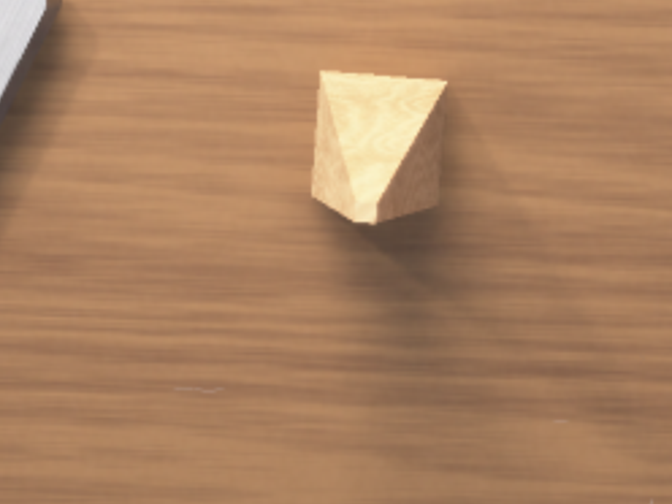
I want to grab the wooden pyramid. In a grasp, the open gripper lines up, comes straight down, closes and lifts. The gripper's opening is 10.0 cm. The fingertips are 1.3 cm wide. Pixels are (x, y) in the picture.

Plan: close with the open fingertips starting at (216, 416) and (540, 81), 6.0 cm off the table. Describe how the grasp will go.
A finger catches its edge, and pushes it aside.
